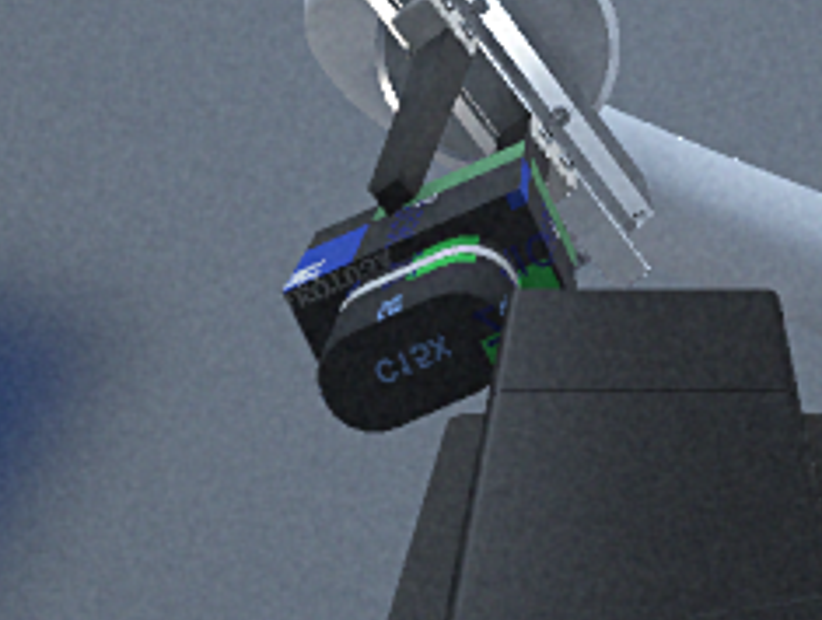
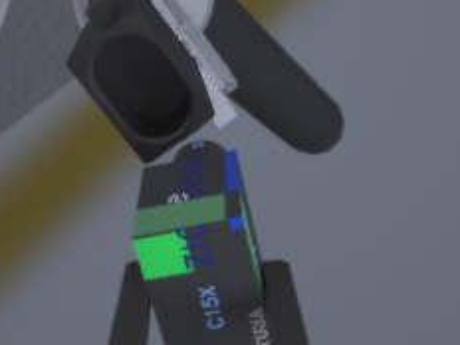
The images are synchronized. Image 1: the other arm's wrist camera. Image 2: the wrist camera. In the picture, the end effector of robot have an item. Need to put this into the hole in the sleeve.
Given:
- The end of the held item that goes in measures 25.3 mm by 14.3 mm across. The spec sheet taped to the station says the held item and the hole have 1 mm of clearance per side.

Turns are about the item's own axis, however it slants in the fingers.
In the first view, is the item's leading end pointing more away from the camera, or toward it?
toward
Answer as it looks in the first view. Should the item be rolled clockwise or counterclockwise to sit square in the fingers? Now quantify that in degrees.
counterclockwise, 12°
